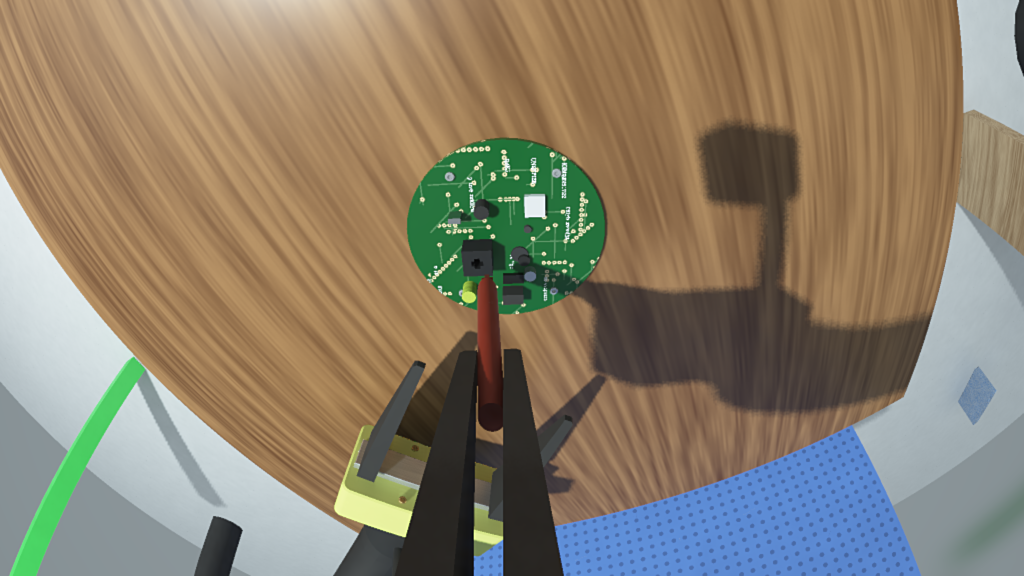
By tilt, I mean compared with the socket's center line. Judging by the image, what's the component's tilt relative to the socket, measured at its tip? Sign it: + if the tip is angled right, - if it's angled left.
-3°
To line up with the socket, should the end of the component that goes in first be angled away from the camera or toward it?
toward
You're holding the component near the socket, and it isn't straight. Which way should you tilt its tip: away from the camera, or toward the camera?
toward
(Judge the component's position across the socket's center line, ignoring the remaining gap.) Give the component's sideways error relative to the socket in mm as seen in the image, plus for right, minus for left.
+5.0 mm
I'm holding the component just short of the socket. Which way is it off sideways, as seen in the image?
Right.
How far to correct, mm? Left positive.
5.0 mm
